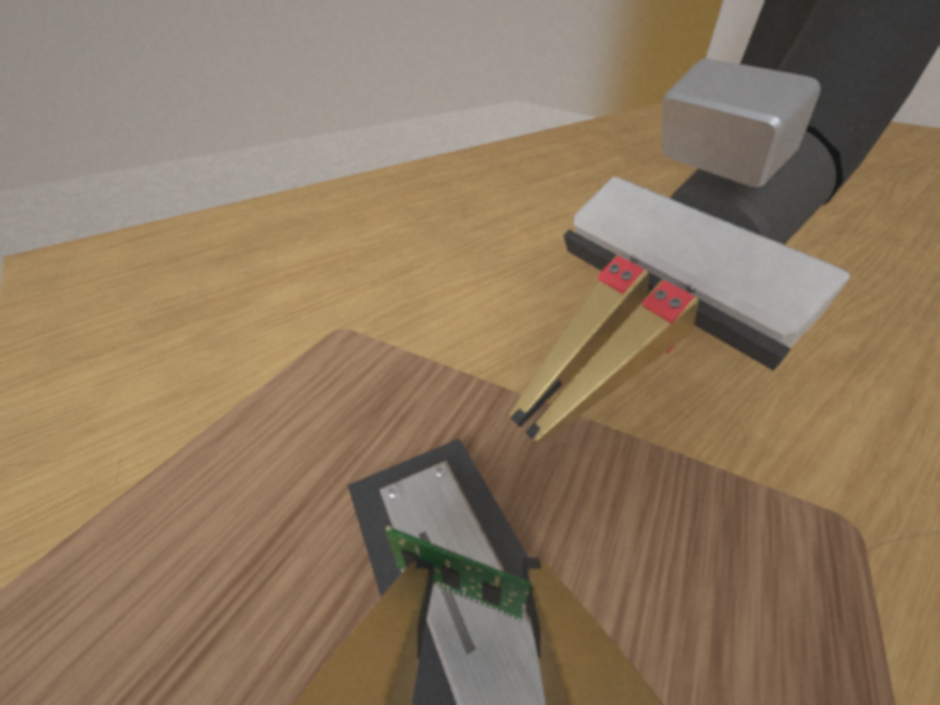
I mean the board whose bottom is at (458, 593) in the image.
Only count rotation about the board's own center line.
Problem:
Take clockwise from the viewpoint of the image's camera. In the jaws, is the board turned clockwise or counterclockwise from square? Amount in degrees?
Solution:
clockwise, 21°
